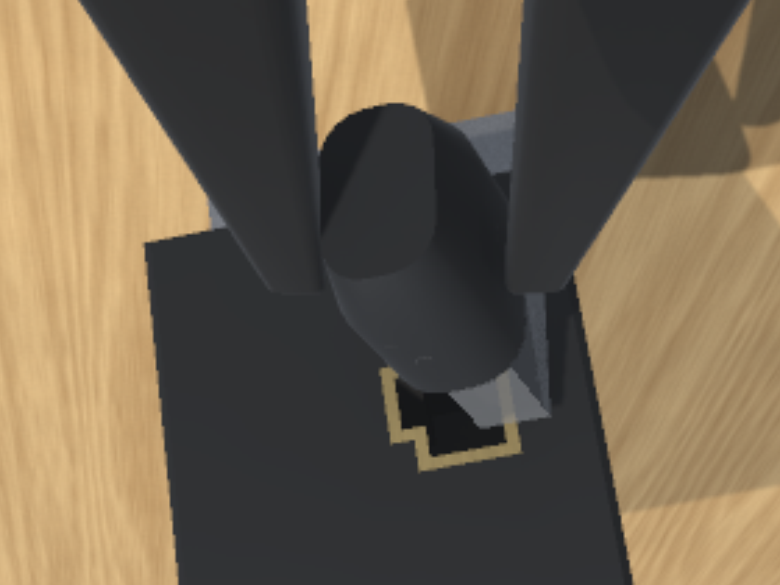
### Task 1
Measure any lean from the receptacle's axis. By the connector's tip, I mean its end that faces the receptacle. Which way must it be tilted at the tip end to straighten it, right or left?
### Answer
left
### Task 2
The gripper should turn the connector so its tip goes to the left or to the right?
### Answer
So the tip goes to the left.
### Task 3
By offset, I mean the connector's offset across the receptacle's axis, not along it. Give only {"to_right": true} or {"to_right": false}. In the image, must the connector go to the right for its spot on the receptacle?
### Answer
{"to_right": false}
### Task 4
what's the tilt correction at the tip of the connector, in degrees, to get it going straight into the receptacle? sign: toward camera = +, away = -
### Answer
+3°
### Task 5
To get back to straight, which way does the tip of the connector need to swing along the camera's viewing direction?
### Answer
Toward the camera
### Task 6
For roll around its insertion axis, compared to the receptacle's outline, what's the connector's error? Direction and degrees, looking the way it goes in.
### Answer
Clockwise 8°
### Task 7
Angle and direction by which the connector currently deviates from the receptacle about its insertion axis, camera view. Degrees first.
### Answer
8° clockwise
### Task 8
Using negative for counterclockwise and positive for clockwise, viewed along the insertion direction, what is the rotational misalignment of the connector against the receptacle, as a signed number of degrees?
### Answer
+8°
